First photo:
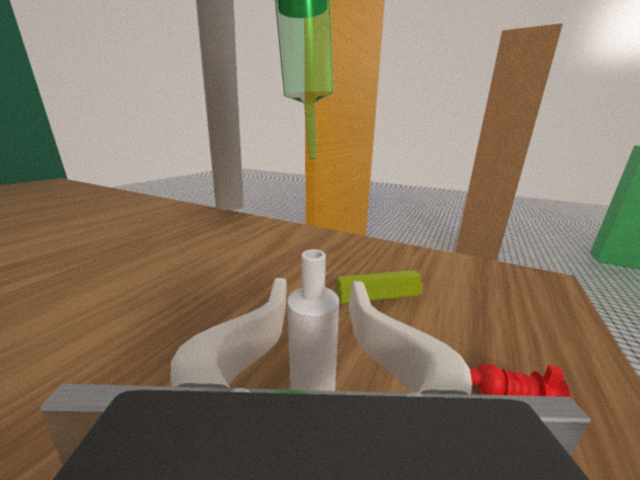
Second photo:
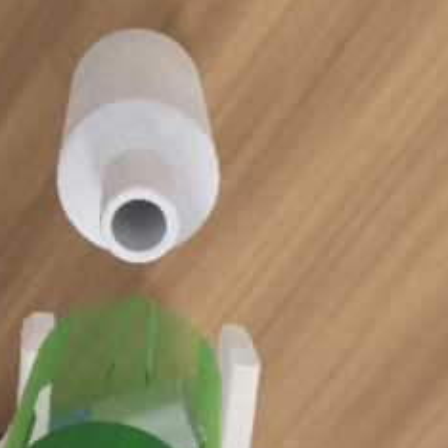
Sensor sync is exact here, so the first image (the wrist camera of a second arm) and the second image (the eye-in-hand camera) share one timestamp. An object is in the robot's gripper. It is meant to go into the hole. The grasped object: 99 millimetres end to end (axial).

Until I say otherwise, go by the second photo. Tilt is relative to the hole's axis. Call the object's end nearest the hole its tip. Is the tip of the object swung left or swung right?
It's swung right.
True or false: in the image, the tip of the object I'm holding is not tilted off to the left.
True
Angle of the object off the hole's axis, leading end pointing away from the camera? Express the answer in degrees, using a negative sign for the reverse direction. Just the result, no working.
+1
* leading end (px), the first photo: (312, 158)
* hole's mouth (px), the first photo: (313, 254)
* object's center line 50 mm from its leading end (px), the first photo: (303, 13)
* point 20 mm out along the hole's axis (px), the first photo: (313, 213)
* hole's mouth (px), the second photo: (139, 225)
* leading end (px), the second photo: (140, 307)
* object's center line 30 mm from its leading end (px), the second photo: (121, 412)
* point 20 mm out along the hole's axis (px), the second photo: (140, 271)
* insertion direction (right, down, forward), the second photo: [0.03, -0.34, 0.94]
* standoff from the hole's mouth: 43.1 mm
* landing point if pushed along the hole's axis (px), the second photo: (138, 201)
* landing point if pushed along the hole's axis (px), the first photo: (312, 251)
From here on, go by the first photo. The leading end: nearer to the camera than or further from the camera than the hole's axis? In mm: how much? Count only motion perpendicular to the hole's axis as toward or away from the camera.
further, 3.6 mm
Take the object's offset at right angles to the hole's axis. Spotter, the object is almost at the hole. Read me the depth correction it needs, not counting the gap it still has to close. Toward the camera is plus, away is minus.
+3.6 mm
